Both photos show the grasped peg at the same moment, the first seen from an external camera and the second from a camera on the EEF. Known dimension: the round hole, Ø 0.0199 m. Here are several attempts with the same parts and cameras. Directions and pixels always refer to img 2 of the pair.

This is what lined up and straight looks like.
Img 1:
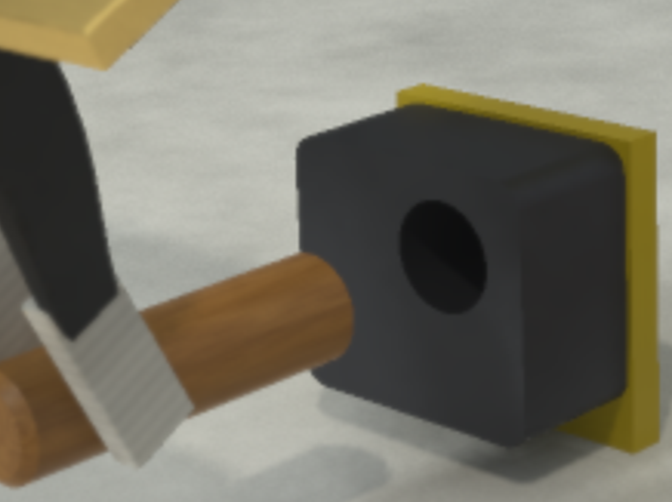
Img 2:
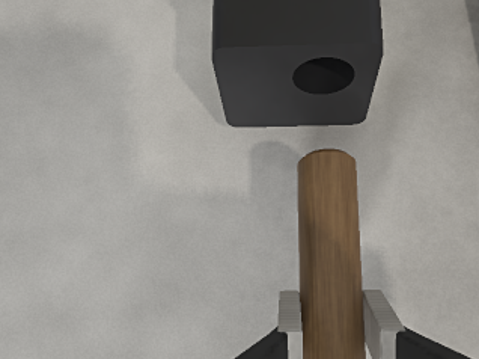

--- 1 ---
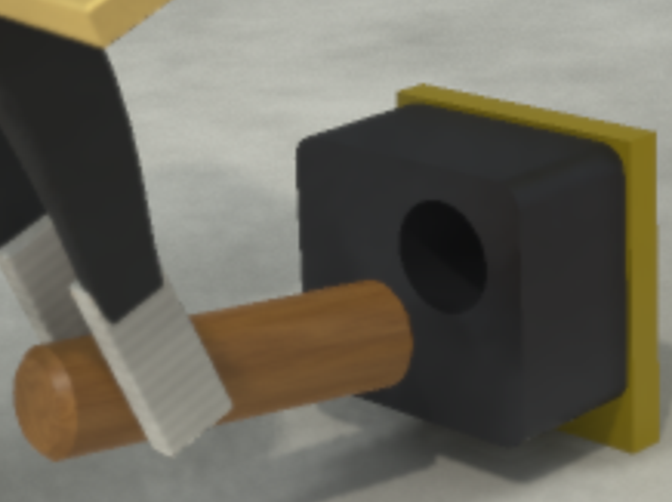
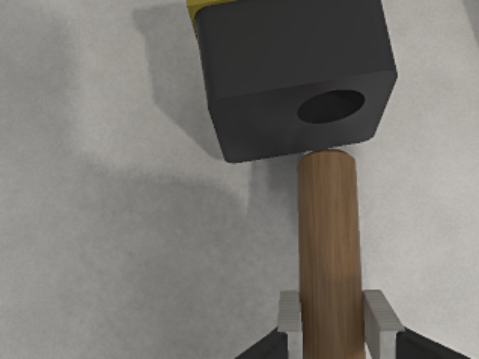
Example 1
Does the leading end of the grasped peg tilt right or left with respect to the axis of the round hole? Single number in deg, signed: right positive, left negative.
8

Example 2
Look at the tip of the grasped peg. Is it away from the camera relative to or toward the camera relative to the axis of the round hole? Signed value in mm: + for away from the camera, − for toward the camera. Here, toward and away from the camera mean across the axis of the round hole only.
10.0

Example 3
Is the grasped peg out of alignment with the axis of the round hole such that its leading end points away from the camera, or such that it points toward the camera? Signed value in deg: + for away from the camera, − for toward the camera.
6
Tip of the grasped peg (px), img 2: [326, 159]
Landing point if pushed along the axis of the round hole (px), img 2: [319, 124]

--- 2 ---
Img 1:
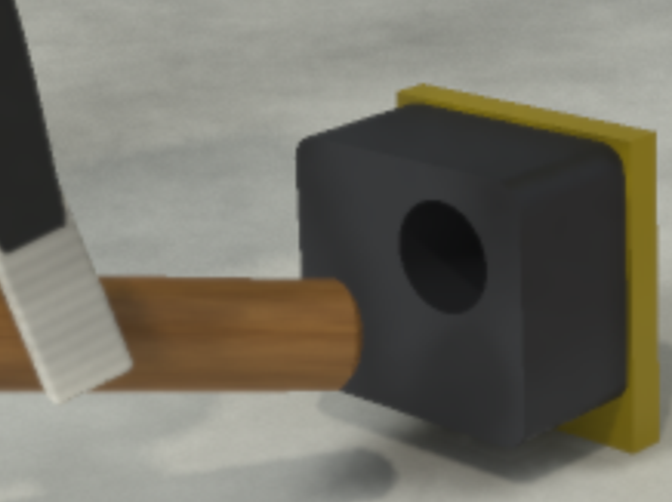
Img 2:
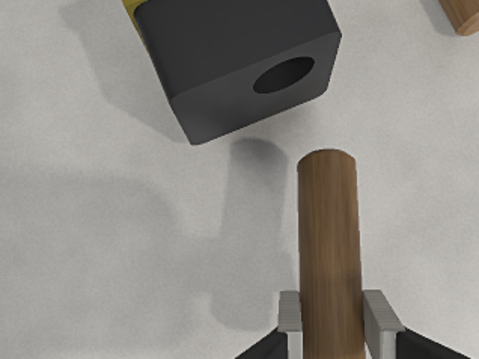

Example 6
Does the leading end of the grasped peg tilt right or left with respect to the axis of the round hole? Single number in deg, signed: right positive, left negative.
19

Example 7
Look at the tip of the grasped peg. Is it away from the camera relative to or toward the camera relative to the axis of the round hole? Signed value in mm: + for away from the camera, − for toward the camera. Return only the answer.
5.6

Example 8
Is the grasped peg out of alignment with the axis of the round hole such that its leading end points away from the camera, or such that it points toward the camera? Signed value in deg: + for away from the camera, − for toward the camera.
16
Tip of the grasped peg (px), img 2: [326, 159]
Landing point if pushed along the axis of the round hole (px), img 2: [292, 79]
